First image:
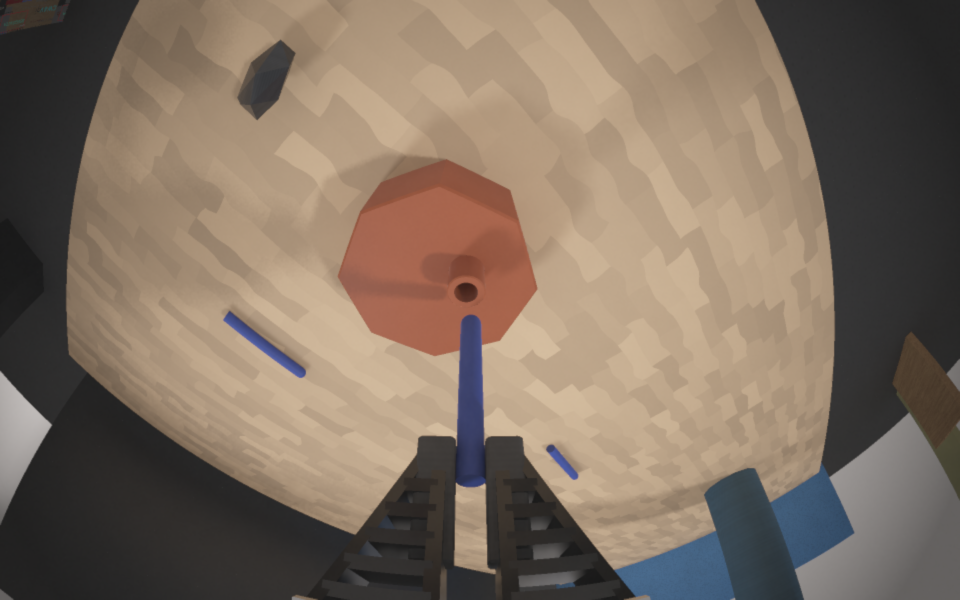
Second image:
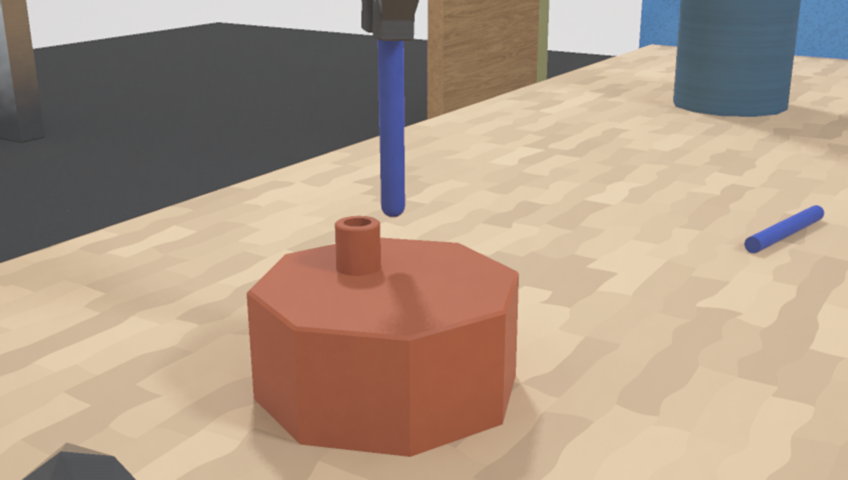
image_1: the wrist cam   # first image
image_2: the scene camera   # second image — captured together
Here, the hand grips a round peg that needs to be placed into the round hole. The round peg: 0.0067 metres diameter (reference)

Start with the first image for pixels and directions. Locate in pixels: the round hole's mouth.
(466, 292)

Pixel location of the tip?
(471, 318)

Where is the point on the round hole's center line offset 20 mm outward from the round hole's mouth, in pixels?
(465, 334)

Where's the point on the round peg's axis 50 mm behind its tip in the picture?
(470, 451)

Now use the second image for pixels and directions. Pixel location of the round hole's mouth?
(357, 222)

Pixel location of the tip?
(393, 216)

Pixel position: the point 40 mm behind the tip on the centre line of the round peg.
(391, 69)

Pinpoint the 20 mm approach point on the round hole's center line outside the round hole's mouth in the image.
(355, 149)

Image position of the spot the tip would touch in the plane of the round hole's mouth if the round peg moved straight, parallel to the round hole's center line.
(393, 217)

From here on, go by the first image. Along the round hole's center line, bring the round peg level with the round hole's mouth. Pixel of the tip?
(471, 318)

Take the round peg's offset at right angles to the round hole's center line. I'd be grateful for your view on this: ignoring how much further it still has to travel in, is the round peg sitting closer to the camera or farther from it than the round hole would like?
farther

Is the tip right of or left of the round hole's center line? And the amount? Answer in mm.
right, 1.7 mm

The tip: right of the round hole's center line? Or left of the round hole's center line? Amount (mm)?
right, 1.7 mm

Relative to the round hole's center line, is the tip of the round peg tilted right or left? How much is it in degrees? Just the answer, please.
0°
